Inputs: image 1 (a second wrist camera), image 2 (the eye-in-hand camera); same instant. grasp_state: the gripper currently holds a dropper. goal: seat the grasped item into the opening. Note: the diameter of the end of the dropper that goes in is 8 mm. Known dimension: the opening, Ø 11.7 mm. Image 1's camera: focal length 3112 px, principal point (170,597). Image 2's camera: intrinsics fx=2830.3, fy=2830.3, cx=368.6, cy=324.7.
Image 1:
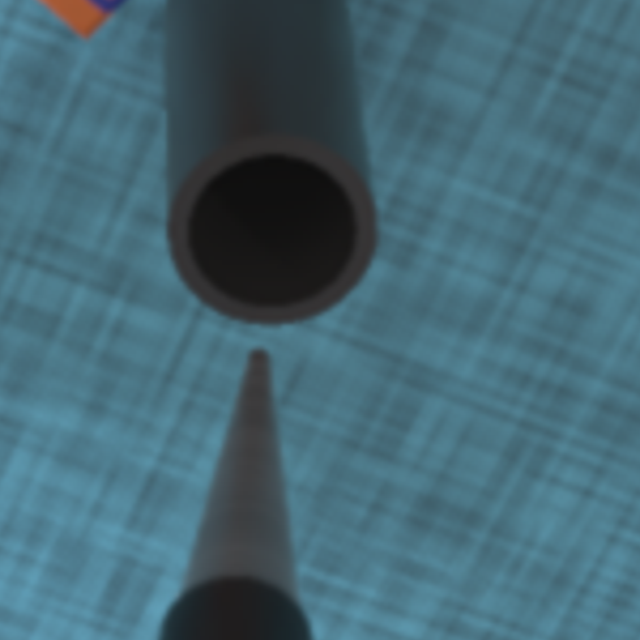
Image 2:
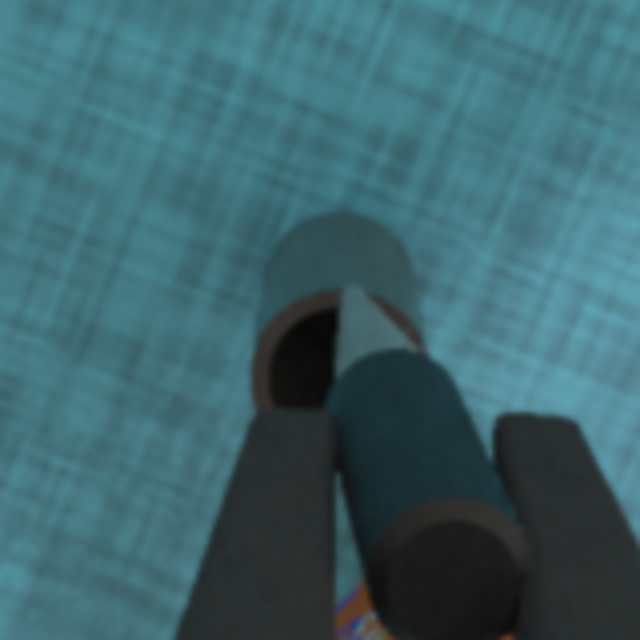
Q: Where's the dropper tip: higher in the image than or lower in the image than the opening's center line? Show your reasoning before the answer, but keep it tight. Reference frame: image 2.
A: Tip at (352,295), opening at (340,378)
Gap along the axis ≈ 4.1 mm
Pushed straight in, it lands at (351,285)
Its miss has a component of 93.0 px up in the image
Scale that way ≈ 12.34 px/mm
Offset = 93.0 / 12.34 = 7.5 mm
Final answer: Higher

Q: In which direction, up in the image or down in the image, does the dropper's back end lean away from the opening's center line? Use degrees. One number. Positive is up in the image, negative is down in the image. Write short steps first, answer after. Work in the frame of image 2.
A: Tip at (352,295)
50 mm back along its center line: (413,471)
If it were straight, that would be at (358,451)
The difference has a component of 20.7 px down in the image
At about 16.06 px/mm, that's 20.7 / 16.06 = 1.3 mm
Its back end leans asin(1.3 / 50) = 1° that way, so its tip points up in the image
Final answer: -1

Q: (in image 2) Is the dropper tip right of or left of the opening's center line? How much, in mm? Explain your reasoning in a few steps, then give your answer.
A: Tip at (352,295), opening at (340,378)
Gap along the axis ≈ 4.1 mm
Pushed straight in, it lands at (351,285)
Its miss has a component of 11.3 px right
Scale that way ≈ 12.6 px/mm
Offset = 11.3 / 12.6 = 0.9 mm
Final answer: Right, 0.9 mm

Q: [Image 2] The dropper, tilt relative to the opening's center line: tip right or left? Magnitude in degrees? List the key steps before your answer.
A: Tip at (352,295)
50 mm back along its center line: (413,471)
If it were straight, that would be at (358,451)
The difference has a component of 55.1 px right
At about 16.55 px/mm, that's 55.1 / 16.55 = 3.3 mm
Its back end leans asin(3.3 / 50) = 4° that way, so its tip points left
Final answer: Left, 4 degrees
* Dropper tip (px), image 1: (259,357)
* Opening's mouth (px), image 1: (272,232)
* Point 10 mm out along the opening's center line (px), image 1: (277,299)
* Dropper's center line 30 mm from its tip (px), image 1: (240,582)
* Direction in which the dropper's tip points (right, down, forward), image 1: [0.06, -0.52, 0.85]
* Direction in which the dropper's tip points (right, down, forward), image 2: [-0.08, -0.22, 0.97]
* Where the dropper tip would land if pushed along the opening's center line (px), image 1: (257,329)
